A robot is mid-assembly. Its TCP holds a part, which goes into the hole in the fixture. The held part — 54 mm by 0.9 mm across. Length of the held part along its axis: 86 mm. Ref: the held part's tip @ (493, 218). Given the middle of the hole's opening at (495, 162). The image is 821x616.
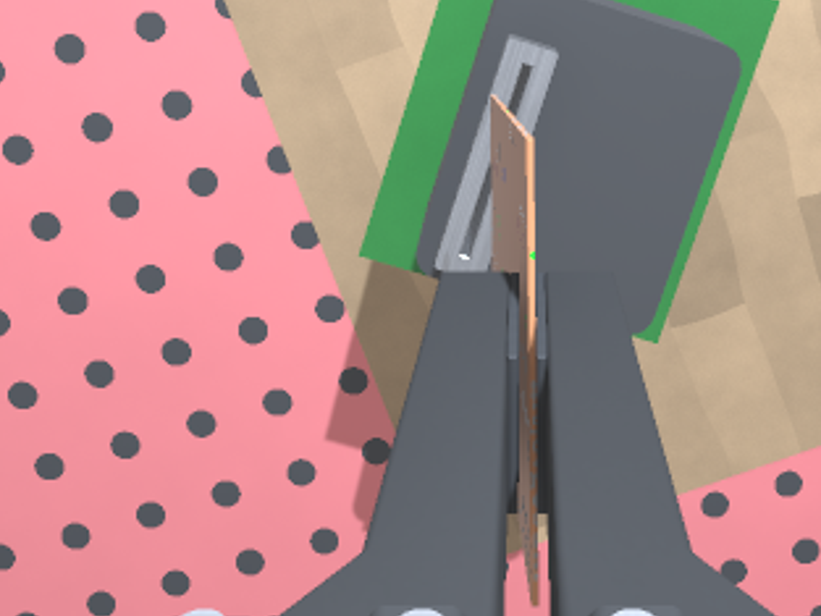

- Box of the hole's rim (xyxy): [459, 63, 532, 257]
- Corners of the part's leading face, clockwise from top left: (490, 100), (494, 100), (496, 338), (492, 338)
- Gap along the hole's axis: 46.2 mm
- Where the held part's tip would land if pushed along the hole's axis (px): (494, 157)
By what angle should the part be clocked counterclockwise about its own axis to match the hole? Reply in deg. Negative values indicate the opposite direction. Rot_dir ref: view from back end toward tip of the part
-18.1
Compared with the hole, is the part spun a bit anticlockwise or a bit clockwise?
anticlockwise
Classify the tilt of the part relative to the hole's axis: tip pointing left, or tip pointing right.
Left
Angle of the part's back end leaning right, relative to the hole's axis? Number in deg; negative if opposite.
3.2
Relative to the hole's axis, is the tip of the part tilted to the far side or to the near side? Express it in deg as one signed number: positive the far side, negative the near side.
8.9
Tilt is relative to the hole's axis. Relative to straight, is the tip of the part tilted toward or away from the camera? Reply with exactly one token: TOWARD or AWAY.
AWAY
